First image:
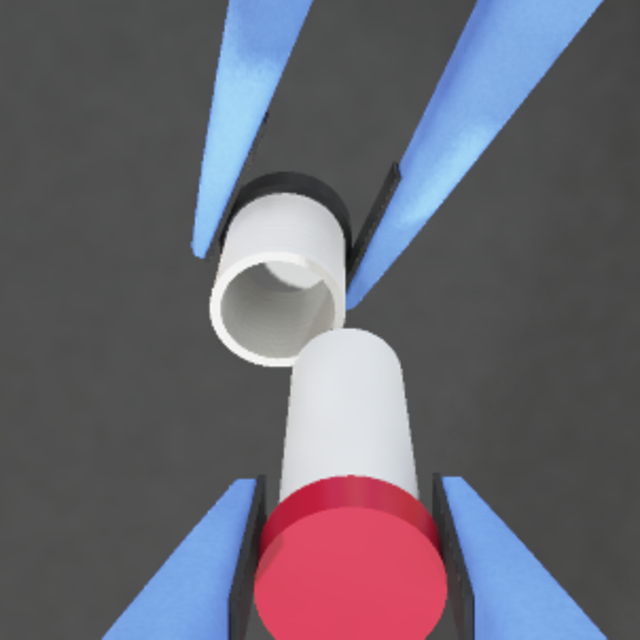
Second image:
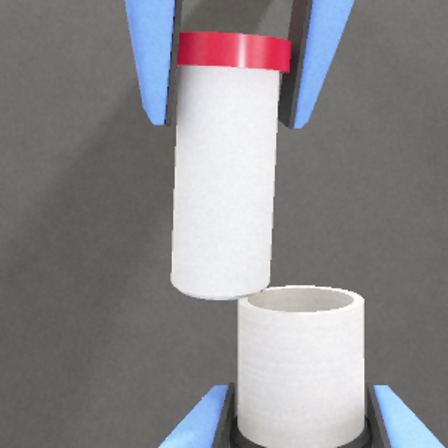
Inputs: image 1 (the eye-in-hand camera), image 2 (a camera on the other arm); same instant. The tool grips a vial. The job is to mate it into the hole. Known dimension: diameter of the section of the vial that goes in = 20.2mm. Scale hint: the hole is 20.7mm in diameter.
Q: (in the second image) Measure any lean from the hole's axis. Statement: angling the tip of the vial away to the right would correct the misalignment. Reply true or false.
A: true
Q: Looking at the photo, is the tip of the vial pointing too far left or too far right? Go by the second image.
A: It's pointing too far left.
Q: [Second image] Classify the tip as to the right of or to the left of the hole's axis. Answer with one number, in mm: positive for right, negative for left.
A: -16.1
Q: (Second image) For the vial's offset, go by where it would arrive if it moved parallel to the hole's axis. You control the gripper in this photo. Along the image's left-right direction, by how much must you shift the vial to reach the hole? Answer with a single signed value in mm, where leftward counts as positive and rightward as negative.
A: -16.1 mm
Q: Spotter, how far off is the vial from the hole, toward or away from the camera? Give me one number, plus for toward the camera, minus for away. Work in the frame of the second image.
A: -8.2 mm
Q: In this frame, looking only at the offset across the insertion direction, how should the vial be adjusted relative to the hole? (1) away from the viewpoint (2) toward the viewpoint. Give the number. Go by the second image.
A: 2
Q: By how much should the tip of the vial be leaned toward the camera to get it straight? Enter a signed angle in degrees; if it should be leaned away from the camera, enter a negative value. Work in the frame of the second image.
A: 7°
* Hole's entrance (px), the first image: (277, 311)
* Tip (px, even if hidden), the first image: (346, 375)
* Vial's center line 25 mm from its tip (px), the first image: (348, 461)
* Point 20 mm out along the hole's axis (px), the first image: (269, 383)
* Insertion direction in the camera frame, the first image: [-0.01, -0.37, 0.93]
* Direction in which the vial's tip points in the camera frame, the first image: [-0.01, -0.25, 0.97]
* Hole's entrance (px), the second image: (300, 298)
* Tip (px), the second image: (220, 284)
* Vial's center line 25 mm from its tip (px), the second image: (225, 164)
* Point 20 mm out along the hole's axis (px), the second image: (300, 195)
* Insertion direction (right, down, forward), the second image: [0.00, 1.00, -0.05]
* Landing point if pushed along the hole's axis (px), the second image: (220, 290)
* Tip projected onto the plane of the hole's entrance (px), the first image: (346, 371)
